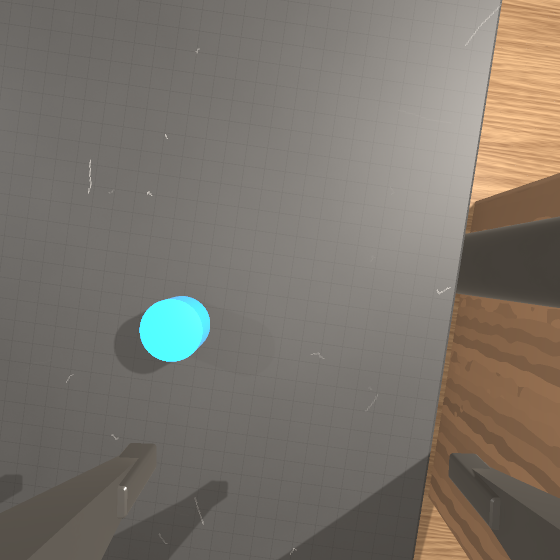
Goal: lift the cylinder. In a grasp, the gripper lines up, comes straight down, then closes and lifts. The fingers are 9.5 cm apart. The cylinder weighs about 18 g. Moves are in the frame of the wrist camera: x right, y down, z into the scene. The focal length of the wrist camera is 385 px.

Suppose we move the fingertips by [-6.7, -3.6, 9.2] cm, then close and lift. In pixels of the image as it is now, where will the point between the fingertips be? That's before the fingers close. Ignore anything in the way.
[173, 321]

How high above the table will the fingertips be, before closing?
1.0 cm

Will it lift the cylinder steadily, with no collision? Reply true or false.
true

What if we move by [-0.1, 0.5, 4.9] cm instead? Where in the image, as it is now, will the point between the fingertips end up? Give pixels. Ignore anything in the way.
[293, 420]

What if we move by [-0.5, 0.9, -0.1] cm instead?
[288, 489]

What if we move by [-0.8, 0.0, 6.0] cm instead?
[278, 402]

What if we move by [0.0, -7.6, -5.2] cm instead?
[319, 190]
